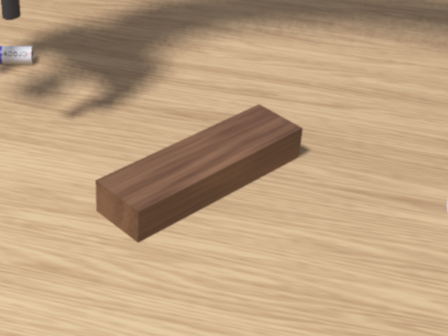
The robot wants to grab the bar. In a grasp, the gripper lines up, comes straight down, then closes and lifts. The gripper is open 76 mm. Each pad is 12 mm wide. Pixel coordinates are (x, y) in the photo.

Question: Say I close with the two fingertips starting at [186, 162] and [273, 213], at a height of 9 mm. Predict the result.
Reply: A finger hits the bar on the way in.
